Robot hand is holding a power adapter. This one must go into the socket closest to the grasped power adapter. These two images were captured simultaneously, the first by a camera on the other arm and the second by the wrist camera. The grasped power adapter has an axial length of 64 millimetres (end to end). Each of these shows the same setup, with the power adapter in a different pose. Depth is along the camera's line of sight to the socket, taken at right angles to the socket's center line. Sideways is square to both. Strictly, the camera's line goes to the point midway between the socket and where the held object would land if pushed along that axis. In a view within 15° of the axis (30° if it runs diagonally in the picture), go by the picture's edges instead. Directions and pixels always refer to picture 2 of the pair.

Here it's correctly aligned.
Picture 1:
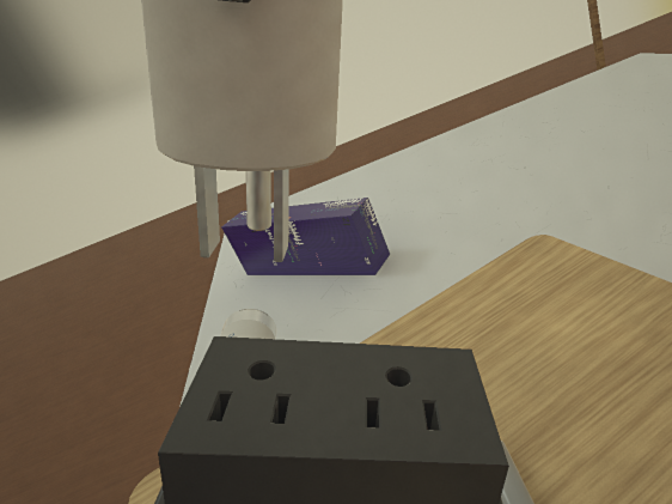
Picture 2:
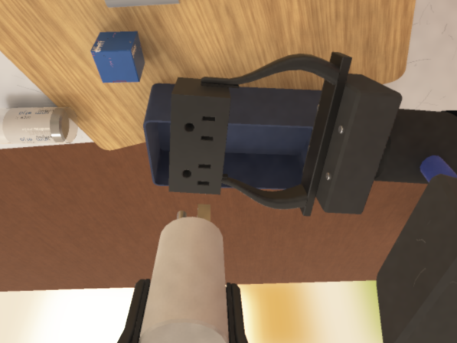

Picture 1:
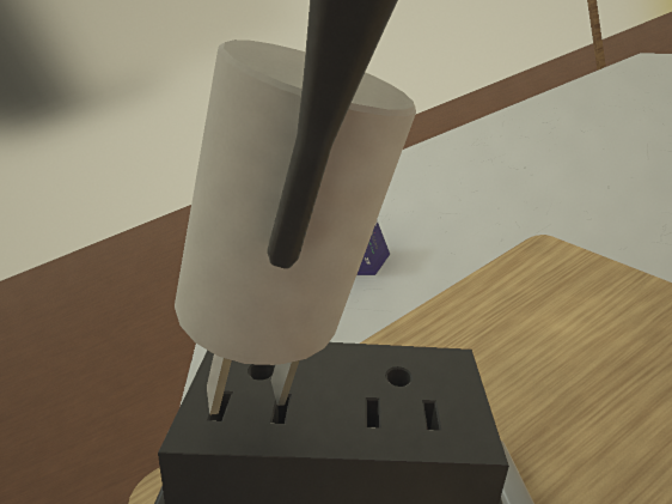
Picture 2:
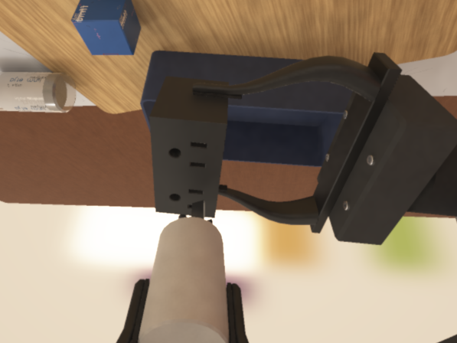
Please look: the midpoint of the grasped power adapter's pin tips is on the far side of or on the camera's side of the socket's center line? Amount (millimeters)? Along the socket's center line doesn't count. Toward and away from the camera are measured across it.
far side, 1.4 mm

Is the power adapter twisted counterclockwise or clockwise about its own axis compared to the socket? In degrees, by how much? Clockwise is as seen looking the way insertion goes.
counterclockwise, 23°

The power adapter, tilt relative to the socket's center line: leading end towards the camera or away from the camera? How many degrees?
away, 14°

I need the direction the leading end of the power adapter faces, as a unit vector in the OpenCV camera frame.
[-0.01, -0.39, 0.92]

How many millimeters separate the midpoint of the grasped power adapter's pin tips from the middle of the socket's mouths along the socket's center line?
7.9 mm

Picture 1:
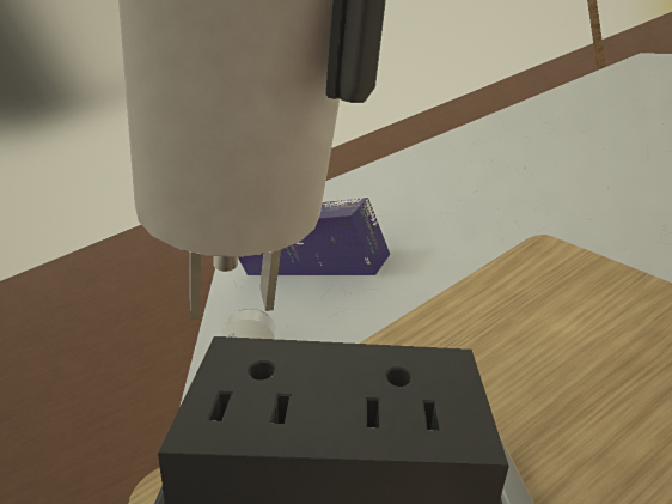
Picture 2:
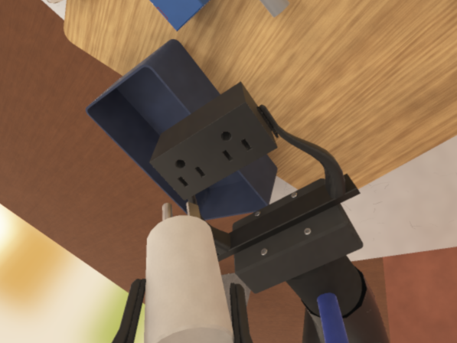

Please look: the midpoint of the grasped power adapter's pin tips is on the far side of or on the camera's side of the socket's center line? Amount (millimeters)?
far side, 4.8 mm

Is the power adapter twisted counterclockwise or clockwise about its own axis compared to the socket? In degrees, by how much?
counterclockwise, 21°

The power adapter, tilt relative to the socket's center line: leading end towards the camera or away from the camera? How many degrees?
towards, 1°

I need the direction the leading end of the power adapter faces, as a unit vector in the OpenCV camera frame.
[-0.17, -0.46, 0.87]

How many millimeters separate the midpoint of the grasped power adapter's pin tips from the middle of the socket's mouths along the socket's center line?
28.0 mm

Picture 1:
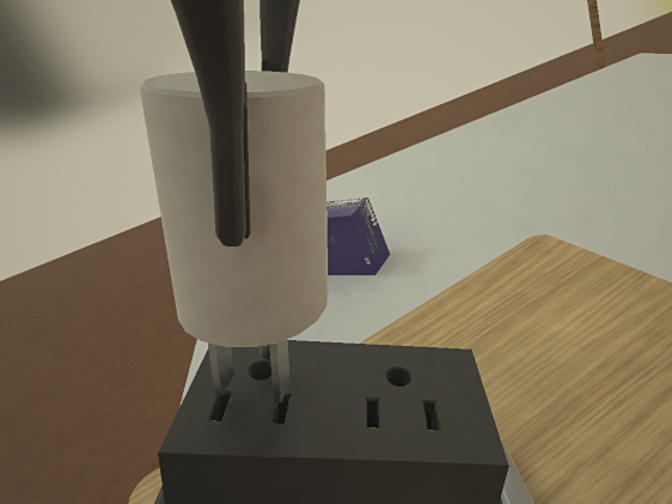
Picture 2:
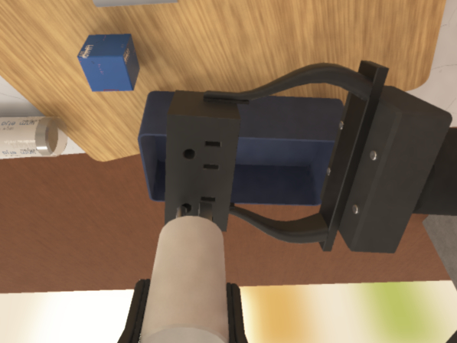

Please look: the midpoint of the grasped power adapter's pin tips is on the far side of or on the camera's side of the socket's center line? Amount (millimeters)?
camera's side, 0.9 mm

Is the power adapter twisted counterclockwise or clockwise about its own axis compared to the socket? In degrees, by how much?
clockwise, 8°

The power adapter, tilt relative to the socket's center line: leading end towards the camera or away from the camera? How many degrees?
towards, 3°

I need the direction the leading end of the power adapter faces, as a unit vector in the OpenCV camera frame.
[-0.01, -0.43, 0.90]

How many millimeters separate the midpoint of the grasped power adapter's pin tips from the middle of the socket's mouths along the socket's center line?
2.7 mm

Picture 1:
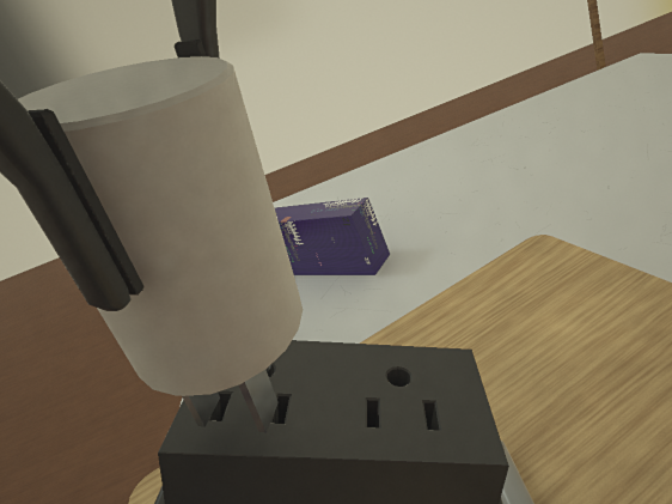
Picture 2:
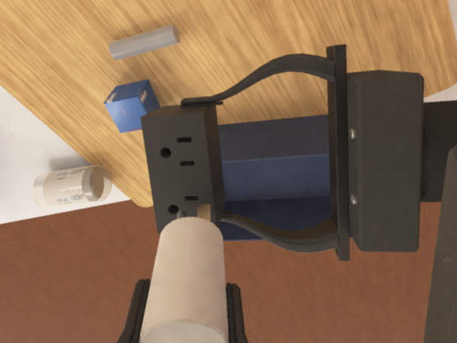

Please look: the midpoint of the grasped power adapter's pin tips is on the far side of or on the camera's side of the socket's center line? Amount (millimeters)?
camera's side, 3.5 mm

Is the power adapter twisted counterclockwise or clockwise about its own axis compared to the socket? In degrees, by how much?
clockwise, 11°

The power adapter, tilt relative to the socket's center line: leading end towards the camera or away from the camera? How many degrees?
towards, 6°

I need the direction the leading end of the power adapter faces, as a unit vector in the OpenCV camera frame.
[-0.01, -0.39, 0.92]

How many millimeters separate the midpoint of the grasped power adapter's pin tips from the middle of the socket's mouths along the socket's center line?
5.4 mm

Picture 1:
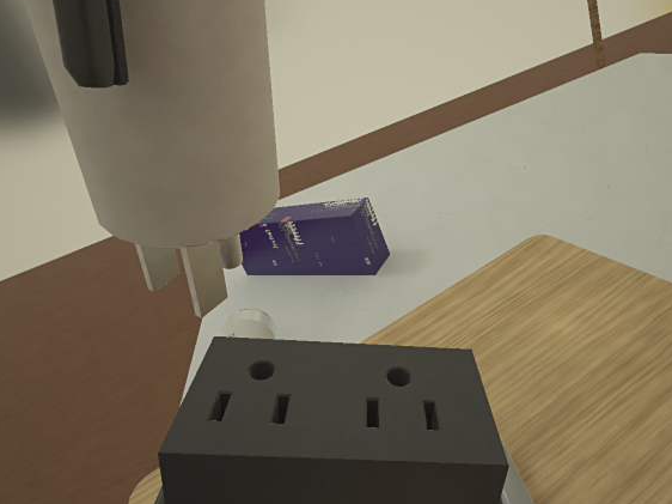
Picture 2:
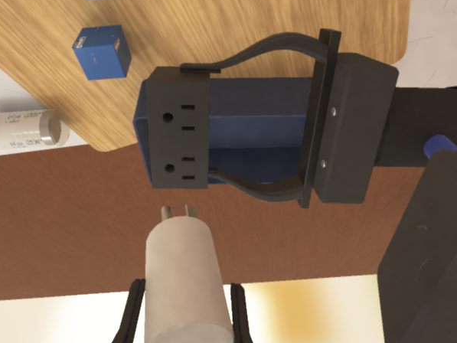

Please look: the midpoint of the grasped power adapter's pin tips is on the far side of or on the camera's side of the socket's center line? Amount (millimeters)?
far side, 8.4 mm

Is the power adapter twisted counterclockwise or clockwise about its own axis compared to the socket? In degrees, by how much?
clockwise, 30°

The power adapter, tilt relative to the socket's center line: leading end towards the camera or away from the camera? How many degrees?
towards, 1°

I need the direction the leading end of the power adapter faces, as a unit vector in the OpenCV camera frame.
[-0.18, -0.42, 0.89]

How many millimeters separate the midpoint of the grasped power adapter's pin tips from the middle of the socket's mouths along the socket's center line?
27.9 mm
